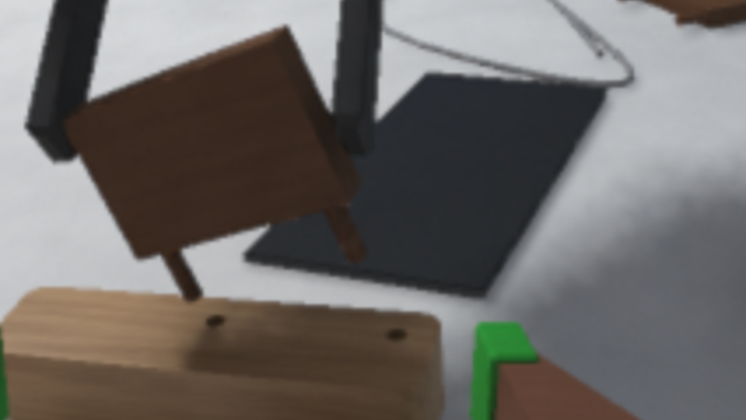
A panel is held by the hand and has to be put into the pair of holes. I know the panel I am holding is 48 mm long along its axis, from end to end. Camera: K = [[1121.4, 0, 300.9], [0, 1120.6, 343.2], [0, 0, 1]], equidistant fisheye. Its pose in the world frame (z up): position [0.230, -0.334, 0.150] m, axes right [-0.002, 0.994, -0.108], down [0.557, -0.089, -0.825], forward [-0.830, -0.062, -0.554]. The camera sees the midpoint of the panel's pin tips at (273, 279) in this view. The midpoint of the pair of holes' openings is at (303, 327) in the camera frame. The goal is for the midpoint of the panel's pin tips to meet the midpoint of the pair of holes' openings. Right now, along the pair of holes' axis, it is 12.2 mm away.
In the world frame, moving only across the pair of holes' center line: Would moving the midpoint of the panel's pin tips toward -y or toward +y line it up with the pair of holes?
+y
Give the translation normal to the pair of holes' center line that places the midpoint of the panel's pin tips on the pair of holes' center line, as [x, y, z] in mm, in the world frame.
[0.6, 5.0, 0.0]
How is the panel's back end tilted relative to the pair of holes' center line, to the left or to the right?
Left
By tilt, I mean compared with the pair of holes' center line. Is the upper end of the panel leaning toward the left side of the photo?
Yes
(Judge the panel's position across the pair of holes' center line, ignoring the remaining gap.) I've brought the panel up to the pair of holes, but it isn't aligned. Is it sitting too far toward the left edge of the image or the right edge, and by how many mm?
The left edge, 5 mm
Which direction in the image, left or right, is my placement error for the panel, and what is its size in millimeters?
Left, 5 mm
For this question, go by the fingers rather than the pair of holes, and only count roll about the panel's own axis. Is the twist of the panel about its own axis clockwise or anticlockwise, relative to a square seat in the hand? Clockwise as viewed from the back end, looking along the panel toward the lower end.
Clockwise
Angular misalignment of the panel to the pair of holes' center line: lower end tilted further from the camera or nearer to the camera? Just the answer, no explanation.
Nearer
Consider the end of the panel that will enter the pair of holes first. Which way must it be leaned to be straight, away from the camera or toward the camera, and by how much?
Away from the camera, 7.2°
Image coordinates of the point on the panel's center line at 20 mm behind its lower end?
(231, 197)
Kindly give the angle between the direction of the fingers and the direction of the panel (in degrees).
53.8°
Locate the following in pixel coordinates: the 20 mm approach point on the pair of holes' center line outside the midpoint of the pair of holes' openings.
(293, 245)
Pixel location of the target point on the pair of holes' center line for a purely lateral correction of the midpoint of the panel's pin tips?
(297, 278)
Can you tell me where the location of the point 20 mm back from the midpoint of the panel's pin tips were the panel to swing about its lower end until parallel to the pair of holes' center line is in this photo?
(261, 193)
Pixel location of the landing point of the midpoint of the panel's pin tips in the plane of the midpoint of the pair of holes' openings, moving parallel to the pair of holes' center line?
(280, 328)
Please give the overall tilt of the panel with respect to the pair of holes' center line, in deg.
19.1°
